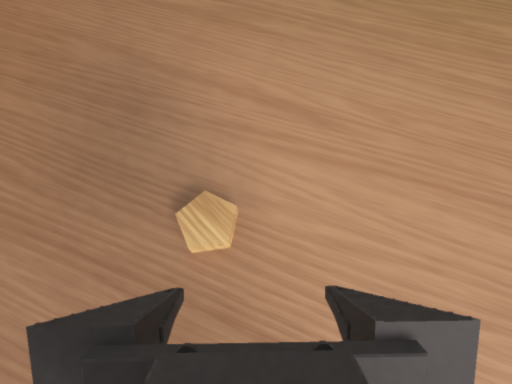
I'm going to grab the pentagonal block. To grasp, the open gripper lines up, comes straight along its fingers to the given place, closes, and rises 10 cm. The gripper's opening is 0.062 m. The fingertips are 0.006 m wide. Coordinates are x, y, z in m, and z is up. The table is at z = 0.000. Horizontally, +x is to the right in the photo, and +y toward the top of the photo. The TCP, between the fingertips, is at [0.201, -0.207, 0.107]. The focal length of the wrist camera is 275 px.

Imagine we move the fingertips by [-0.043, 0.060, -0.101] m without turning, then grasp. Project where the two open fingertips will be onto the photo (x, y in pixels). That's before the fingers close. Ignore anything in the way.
[170, 235] and [241, 235]

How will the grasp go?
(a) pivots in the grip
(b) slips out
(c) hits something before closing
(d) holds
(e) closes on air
d

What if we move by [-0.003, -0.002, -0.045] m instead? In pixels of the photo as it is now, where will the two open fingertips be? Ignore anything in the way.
[196, 307] and [303, 306]

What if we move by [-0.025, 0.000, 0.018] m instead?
[107, 287] and [270, 285]
